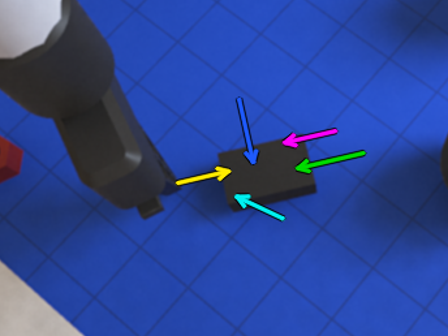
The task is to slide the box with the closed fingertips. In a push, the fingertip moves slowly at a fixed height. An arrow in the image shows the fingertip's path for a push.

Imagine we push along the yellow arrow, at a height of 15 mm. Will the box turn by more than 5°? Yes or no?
No
